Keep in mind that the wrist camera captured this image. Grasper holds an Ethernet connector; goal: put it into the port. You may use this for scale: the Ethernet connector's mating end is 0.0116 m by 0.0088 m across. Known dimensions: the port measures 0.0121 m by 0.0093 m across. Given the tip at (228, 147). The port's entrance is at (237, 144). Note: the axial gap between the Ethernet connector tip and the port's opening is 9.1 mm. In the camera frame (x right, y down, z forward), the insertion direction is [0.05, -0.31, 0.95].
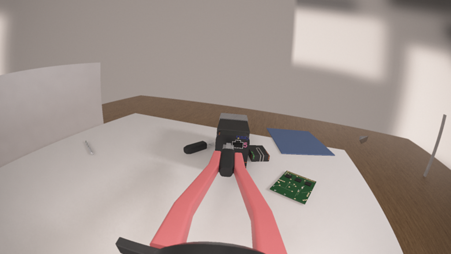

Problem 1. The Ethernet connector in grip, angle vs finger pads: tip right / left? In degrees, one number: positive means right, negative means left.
0

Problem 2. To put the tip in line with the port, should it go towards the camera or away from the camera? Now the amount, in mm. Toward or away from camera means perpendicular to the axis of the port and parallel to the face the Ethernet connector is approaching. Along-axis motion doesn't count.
0.7 mm away
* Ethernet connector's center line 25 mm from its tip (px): (227, 157)
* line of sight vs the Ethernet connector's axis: 25°
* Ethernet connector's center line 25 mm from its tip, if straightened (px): (227, 157)
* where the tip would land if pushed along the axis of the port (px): (228, 144)
